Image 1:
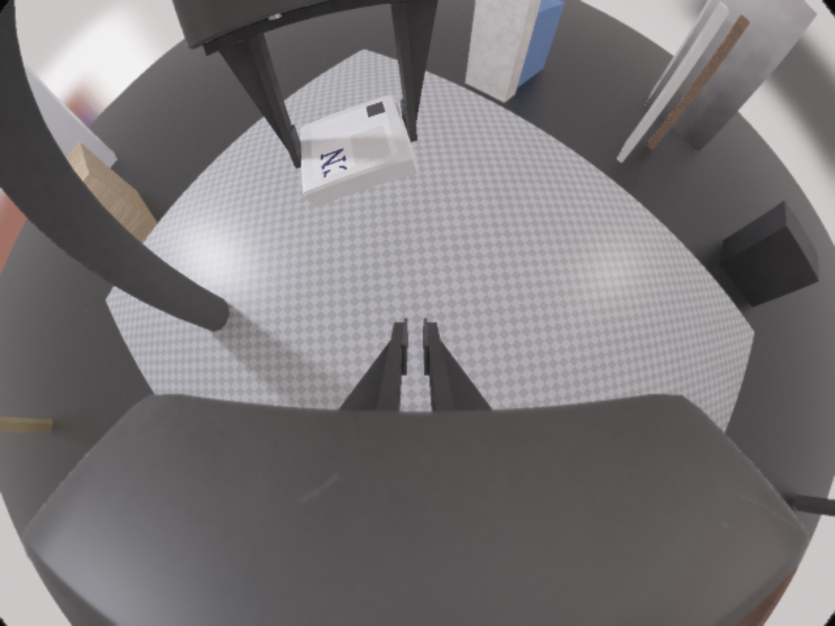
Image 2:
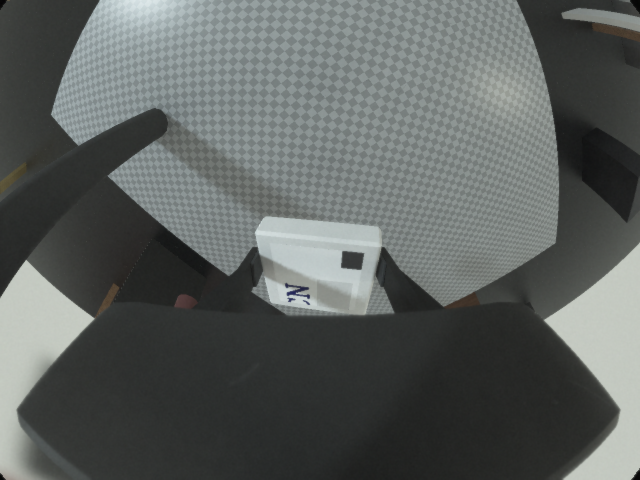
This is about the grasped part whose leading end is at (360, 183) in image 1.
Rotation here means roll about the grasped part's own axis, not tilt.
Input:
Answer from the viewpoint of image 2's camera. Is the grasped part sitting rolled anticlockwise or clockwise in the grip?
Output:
clockwise

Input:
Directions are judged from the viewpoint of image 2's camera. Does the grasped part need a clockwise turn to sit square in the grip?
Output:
no

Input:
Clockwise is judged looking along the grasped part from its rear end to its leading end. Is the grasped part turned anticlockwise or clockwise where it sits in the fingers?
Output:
clockwise

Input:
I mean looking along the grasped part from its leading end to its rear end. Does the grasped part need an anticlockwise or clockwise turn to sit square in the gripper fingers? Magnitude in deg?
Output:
9 deg clockwise

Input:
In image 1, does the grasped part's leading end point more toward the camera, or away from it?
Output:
toward
